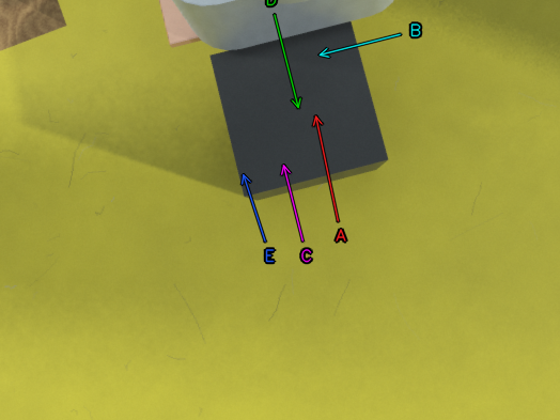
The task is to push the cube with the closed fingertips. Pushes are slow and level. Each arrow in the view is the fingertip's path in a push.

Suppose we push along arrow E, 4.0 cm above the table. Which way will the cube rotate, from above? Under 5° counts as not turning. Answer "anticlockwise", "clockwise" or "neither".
clockwise
